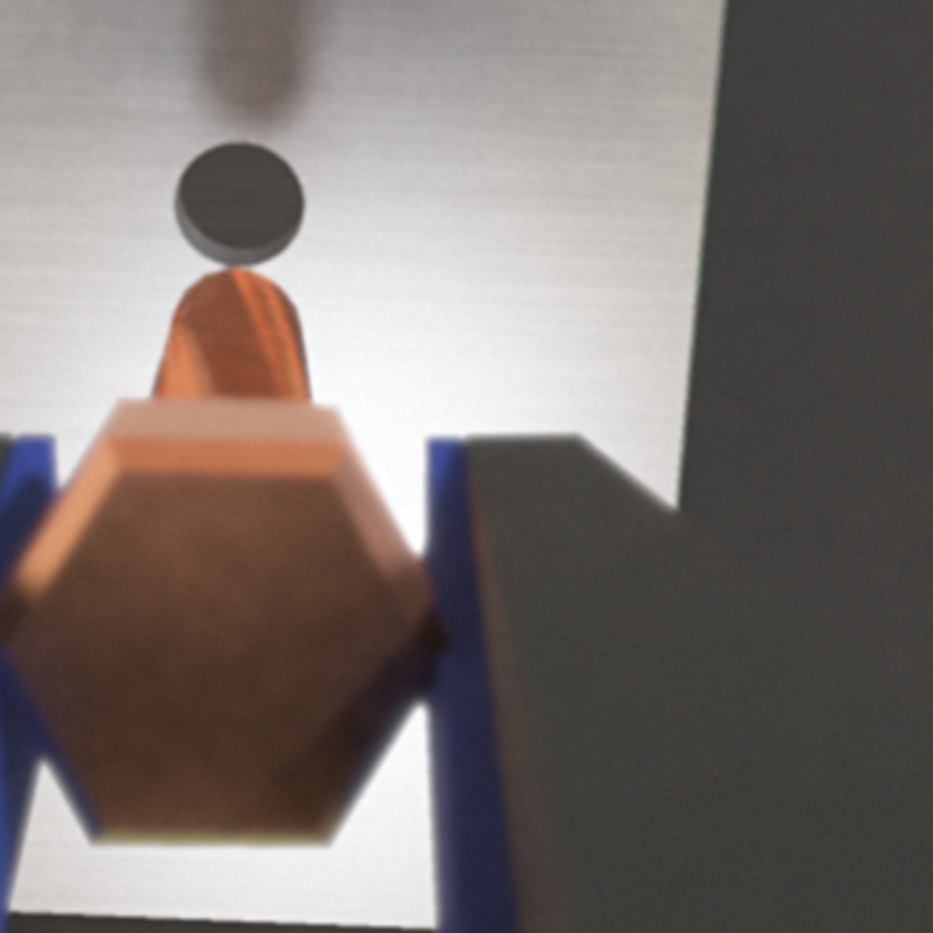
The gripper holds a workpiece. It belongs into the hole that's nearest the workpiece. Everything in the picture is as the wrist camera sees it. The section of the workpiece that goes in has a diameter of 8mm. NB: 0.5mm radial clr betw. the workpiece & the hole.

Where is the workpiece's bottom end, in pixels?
(235, 332)
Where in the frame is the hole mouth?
(239, 205)
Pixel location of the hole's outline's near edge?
(251, 142)
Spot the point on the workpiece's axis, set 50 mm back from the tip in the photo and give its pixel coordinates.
(218, 645)
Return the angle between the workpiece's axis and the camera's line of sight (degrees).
10.7°
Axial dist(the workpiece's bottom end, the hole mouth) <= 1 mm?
No
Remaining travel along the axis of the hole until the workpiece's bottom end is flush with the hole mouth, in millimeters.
19 mm
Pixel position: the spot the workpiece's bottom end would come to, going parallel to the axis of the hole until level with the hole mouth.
(252, 234)
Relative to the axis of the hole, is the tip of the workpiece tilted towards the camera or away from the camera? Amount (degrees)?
Away, 10.6°
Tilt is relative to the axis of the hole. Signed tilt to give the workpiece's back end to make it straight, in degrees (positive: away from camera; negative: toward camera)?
+10.6°
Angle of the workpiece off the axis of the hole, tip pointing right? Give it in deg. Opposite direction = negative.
-1.0
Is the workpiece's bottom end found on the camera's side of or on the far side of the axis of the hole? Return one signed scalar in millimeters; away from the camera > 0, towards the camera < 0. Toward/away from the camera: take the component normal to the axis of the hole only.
2
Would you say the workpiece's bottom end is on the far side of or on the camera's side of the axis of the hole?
Far side
